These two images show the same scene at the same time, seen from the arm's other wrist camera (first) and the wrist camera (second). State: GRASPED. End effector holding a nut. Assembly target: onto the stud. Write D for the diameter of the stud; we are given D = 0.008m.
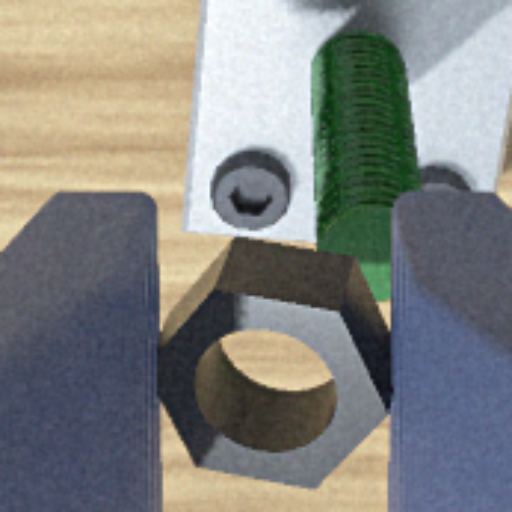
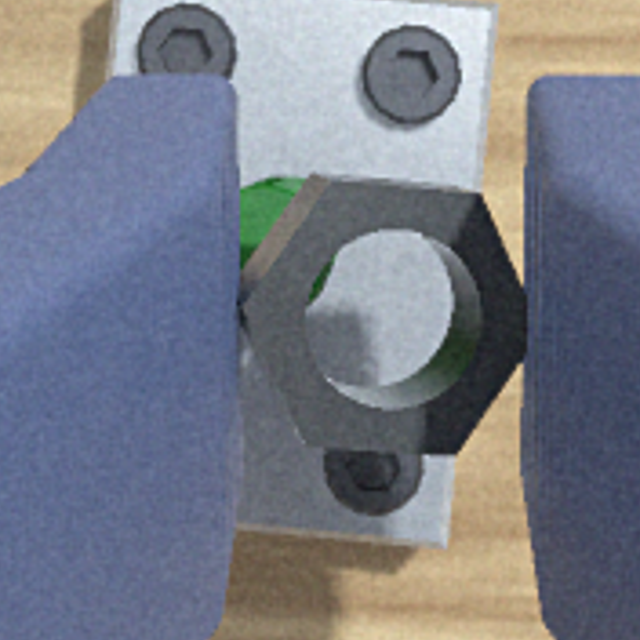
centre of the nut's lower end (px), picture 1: [285, 331]
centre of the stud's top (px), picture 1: [373, 257]
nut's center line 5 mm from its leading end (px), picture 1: [270, 375]
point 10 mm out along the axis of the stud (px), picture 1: [380, 341]
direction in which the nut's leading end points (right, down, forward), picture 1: [0.18, -0.45, 0.88]
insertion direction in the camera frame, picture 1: [0.00, -0.50, 0.87]
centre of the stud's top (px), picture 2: [262, 254]
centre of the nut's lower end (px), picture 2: [369, 303]
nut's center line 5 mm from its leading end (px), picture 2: [387, 314]
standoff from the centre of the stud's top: 11.6 mm
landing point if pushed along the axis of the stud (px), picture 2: [370, 287]
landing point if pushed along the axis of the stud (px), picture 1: [284, 233]
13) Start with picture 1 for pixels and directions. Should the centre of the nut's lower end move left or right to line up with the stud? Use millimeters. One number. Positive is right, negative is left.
6.0
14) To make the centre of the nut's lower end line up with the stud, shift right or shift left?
right
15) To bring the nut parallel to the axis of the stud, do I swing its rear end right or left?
right
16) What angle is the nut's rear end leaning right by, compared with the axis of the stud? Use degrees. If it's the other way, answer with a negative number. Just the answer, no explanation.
-10
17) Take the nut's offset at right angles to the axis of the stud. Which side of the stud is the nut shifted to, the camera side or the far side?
The camera side, 2.2 mm.
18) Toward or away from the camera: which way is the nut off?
Toward the camera
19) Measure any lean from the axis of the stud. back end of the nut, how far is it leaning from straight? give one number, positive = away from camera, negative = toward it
-3°
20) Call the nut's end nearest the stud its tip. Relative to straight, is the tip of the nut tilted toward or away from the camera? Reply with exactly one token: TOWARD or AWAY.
AWAY
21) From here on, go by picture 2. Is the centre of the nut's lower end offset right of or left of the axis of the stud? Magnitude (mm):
right, 6.1 mm
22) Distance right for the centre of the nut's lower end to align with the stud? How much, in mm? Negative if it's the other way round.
-6.1
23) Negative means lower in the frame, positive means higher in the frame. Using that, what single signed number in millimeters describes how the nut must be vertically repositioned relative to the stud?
+1.9 mm
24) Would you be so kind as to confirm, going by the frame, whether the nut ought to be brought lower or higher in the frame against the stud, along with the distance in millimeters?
Higher, 1.9 mm
